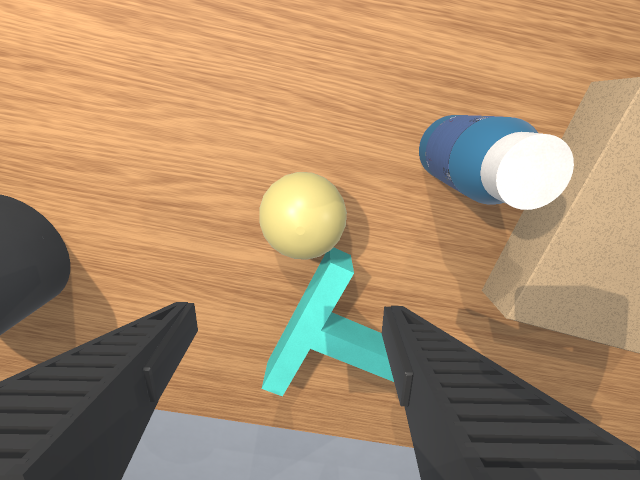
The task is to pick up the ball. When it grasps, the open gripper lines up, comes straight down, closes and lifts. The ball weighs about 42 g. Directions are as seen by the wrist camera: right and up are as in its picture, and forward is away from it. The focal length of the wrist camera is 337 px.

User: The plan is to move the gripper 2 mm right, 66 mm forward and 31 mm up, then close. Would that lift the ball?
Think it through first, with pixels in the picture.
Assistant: Open fingertips: (246, 228) and (363, 230)
Their height above the table: 48 mm
Way in: clear.
The fingers overlap it by 3 mm from their tips.
They meet a corner or a slope.
That's too steep for friction to hold.
Answer: No.
